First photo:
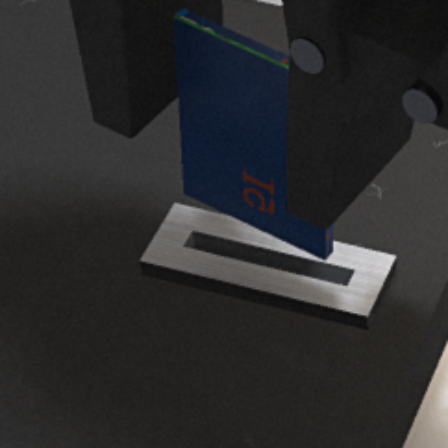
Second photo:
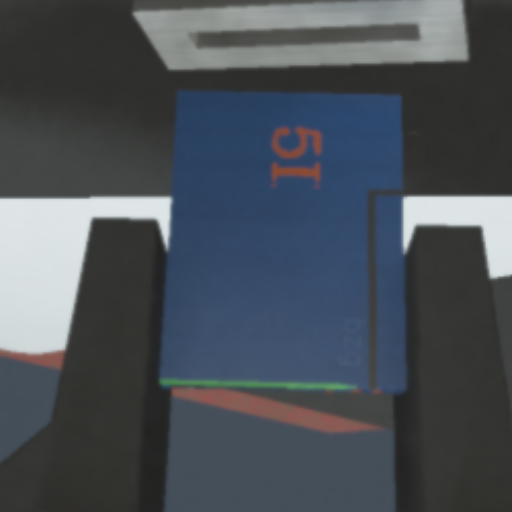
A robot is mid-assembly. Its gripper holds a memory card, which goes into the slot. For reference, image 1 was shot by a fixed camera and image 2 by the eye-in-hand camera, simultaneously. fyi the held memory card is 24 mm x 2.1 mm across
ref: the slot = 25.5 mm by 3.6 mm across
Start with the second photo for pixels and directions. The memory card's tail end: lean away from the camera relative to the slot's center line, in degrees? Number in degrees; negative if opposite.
-1
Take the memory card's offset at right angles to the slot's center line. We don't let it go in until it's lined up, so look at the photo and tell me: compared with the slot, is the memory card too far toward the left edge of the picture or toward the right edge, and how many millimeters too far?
Toward the left edge, 1 mm
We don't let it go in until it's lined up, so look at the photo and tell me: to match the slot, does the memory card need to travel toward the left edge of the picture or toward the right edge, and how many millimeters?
Toward the right edge, 1 mm
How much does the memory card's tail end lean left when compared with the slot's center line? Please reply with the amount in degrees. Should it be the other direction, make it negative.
-3
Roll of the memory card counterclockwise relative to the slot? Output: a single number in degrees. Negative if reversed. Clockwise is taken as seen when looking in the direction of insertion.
-12
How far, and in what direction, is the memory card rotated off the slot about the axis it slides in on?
12 degrees clockwise
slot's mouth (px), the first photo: x=269, y=258
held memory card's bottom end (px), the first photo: x=257, y=224
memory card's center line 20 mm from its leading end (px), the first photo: x=256, y=117
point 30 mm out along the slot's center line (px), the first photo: x=256, y=97
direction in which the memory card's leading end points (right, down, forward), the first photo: [-0.13, 0.60, 0.79]
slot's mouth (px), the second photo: x=302, y=36
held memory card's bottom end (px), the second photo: x=289, y=96
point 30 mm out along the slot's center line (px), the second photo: x=281, y=299
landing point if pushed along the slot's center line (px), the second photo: x=294, y=39
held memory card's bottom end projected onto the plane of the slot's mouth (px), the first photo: x=260, y=259
